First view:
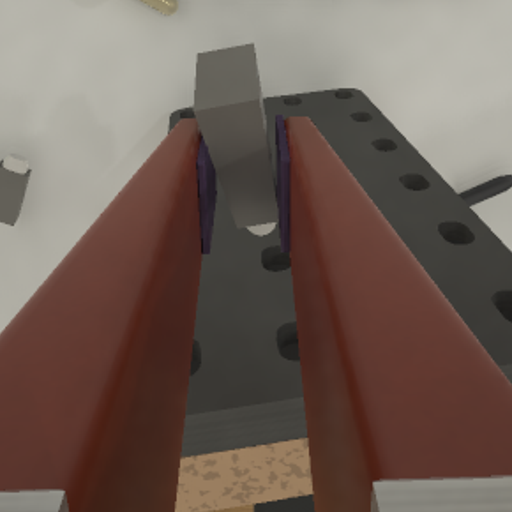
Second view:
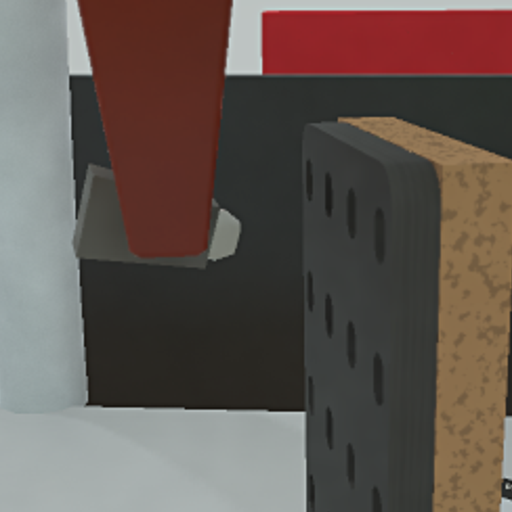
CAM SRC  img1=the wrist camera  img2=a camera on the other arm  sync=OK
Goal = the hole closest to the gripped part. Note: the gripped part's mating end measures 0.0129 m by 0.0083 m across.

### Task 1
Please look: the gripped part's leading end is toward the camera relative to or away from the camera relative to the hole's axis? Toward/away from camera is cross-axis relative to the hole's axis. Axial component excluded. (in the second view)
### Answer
toward

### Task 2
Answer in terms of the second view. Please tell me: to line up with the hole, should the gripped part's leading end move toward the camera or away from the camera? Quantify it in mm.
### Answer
away, 4 mm

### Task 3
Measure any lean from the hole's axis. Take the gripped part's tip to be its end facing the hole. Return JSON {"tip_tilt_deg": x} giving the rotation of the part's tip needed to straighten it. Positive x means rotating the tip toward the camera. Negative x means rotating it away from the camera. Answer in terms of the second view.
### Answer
{"tip_tilt_deg": 9}

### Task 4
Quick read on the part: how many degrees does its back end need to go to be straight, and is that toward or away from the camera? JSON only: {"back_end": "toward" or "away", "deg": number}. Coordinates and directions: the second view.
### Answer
{"back_end": "away", "deg": 9}

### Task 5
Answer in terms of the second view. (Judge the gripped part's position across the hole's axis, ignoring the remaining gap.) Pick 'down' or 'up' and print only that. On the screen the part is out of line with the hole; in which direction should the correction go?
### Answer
up

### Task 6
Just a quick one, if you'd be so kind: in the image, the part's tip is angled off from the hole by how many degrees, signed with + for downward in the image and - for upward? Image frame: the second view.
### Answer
+13°

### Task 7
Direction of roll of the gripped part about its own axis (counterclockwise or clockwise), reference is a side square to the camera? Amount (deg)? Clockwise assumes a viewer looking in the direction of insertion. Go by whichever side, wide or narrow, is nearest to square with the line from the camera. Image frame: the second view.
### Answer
clockwise, 15 degrees
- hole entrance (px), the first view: [295, 340]
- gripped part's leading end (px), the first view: [262, 221]
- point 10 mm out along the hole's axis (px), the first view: [292, 306]
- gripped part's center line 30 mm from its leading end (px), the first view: [234, 110]
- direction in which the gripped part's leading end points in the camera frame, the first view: [0.17, 0.77, 0.62]
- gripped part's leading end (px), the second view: [235, 237]
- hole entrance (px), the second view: [351, 213]
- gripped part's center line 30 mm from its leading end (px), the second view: [116, 216]
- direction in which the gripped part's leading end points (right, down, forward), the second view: [0.92, 0.15, 0.37]
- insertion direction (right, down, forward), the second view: [0.98, -0.07, 0.21]
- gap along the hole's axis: 31 mm
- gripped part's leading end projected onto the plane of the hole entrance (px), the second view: [356, 231]
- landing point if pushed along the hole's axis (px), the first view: [274, 333]
